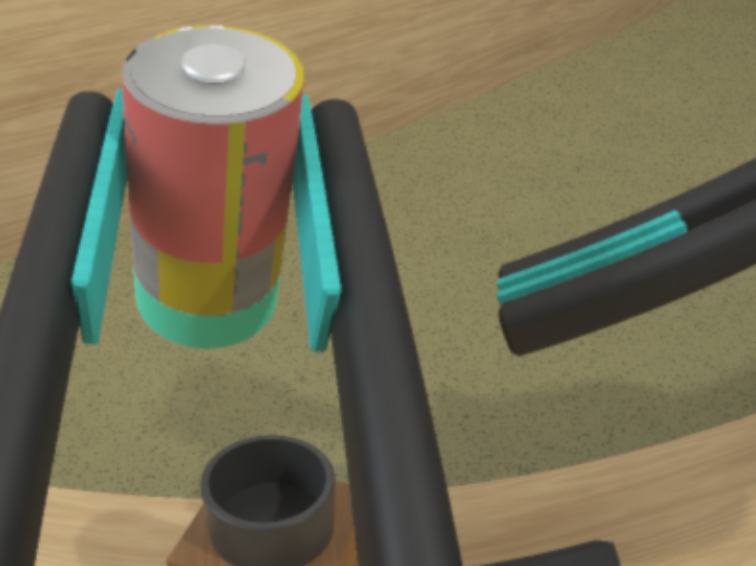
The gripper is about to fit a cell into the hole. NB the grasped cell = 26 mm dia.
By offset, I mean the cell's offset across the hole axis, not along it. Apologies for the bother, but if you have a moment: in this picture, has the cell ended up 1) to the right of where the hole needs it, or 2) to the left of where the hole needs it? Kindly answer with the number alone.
2
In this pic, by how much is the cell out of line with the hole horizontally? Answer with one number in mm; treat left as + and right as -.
+8 mm
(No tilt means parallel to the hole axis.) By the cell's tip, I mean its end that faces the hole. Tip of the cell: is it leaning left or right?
Left.
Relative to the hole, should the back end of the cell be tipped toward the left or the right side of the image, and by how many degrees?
Toward the left side, 6 degrees
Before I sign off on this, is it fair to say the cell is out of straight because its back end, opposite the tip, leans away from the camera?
No
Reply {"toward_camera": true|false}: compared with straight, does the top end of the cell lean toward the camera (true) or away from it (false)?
{"toward_camera": true}
